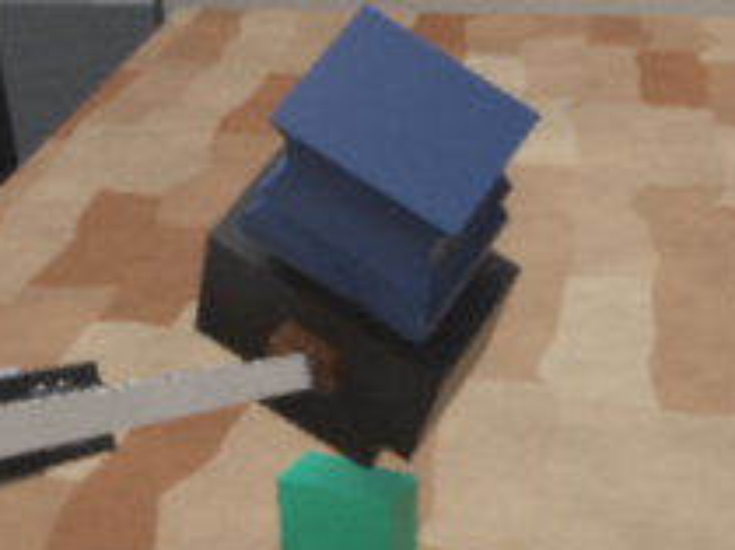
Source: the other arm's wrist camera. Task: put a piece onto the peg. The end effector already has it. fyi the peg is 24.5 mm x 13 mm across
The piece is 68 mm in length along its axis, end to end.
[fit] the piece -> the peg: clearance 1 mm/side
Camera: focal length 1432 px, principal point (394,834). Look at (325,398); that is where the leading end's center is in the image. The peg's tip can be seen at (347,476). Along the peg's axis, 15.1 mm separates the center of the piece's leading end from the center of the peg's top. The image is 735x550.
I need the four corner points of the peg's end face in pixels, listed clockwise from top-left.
(275,478), (308,449), (418,474), (388,504)
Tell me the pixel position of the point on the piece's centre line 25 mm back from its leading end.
(351,312)
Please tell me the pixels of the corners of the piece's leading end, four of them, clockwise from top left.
(282,324), (414,407), (369,473), (233,388)
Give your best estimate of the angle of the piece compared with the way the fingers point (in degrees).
128
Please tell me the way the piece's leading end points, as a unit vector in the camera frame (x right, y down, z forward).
[-0.22, 0.31, 0.92]
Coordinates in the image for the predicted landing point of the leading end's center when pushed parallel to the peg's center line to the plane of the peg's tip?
(328,472)
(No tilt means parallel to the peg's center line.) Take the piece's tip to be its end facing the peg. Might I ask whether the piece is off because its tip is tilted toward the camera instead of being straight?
No
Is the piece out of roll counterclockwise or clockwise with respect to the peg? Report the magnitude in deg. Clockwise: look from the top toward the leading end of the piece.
1° counterclockwise
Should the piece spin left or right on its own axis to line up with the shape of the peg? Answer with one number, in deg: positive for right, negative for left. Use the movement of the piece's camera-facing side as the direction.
-1
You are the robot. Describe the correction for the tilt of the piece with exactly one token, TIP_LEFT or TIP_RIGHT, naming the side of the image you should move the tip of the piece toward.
TIP_RIGHT
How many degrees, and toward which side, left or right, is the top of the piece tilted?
12 degrees, right
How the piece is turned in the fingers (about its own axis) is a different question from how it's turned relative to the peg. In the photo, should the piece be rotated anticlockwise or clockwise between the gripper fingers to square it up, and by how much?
It should be rotated 11° clockwise between the fingers.
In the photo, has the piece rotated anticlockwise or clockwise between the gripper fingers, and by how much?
It has rotated 11° anticlockwise between the fingers.
